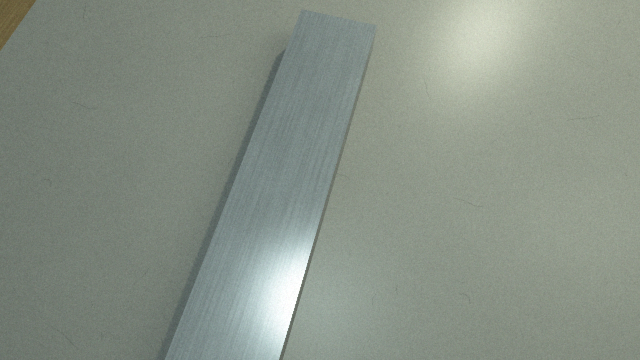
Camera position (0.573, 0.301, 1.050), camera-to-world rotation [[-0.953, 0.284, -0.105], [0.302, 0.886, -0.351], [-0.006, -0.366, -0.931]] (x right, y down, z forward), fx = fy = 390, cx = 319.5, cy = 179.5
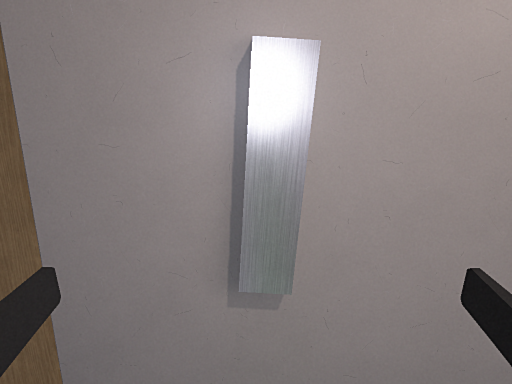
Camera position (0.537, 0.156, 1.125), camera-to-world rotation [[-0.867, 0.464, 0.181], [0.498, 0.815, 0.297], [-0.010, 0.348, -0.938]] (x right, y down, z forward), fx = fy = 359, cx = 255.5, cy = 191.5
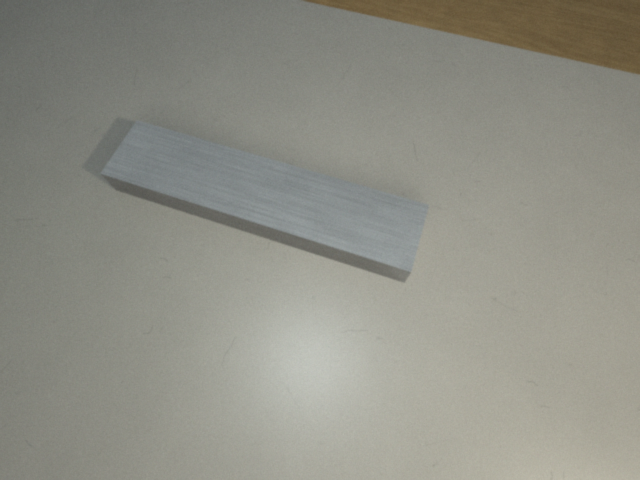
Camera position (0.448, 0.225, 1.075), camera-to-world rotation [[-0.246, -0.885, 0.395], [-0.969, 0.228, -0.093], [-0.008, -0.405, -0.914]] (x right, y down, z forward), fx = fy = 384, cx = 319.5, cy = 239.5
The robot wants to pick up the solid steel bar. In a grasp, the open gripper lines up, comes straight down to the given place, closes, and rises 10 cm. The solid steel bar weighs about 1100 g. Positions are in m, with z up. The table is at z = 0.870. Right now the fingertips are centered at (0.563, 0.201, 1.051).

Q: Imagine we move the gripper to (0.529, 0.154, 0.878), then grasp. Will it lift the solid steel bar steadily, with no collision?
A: No.

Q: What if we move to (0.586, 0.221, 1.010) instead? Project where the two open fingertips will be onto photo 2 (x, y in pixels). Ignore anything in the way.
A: (103, 285) and (364, 286)

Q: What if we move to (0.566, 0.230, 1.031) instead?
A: (141, 319) and (450, 320)

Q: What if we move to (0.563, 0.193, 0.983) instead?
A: (131, 174) and (370, 174)
